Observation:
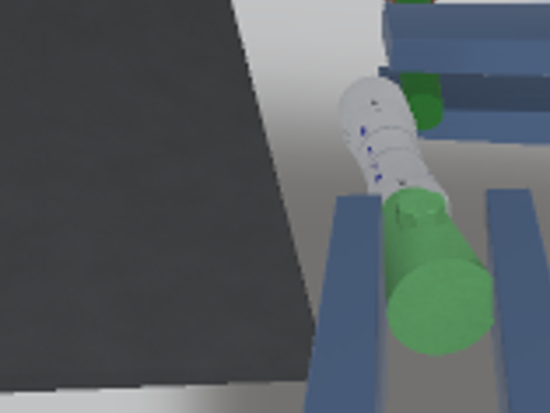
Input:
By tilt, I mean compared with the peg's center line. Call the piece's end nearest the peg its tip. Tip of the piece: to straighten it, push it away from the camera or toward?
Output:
Toward
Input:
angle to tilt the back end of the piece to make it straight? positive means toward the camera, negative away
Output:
-3°
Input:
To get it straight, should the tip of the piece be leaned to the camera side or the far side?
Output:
Lean it 3° to the camera side.
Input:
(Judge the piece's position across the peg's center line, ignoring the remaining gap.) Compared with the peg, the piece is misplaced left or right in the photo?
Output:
Left
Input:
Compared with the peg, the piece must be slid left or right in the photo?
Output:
Right
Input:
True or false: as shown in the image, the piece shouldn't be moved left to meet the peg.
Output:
True
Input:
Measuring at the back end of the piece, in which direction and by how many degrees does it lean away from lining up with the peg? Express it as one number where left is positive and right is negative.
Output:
-8°
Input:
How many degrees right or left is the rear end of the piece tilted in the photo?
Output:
8° right.
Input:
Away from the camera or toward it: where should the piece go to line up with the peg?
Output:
Away from it
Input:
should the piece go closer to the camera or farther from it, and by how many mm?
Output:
farther from the camera, 3 mm
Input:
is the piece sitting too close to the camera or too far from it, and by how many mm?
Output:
too close to the camera, 3 mm
